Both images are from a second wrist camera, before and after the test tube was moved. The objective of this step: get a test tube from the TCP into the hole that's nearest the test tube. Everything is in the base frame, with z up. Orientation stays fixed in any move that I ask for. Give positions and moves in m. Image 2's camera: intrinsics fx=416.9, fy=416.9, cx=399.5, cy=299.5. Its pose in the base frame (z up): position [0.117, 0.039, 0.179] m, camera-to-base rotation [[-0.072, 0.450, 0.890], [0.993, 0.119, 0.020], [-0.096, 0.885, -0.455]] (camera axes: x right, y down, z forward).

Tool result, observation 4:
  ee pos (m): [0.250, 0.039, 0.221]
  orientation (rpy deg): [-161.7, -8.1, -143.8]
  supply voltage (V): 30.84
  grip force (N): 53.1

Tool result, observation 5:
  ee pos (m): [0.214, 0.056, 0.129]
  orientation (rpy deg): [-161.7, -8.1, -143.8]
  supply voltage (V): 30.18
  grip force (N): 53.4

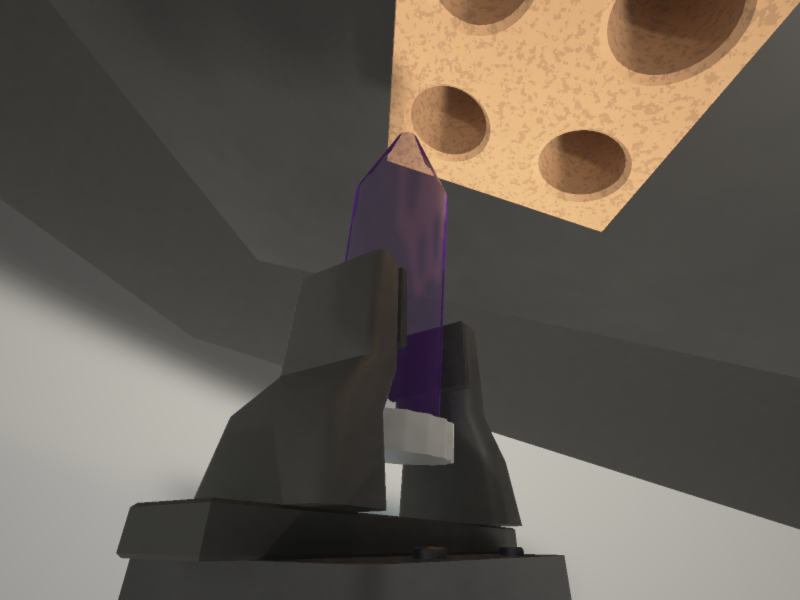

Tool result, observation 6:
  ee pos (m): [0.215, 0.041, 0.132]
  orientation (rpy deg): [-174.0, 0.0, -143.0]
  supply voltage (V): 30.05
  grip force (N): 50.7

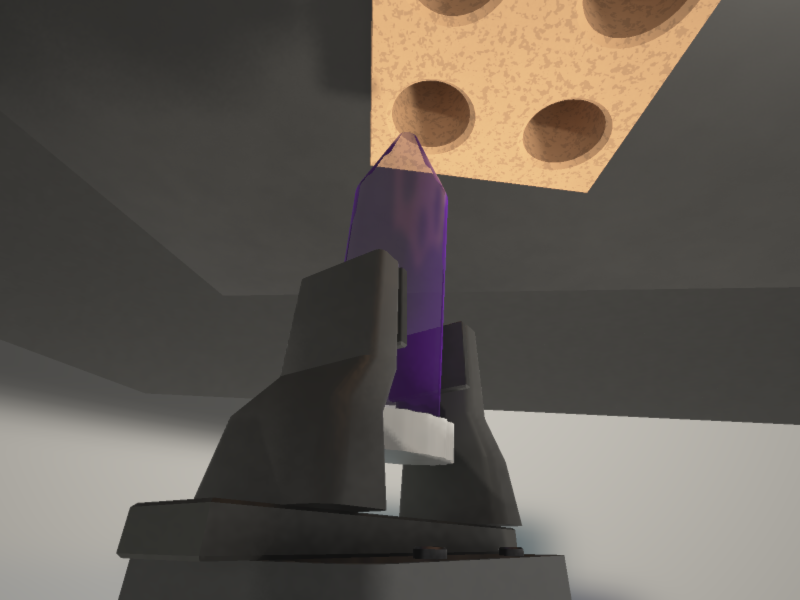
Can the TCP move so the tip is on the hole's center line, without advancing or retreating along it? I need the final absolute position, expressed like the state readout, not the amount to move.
[0.226, 0.049, 0.132]

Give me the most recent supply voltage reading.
30.05 V

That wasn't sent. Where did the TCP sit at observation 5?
[0.214, 0.056, 0.129]
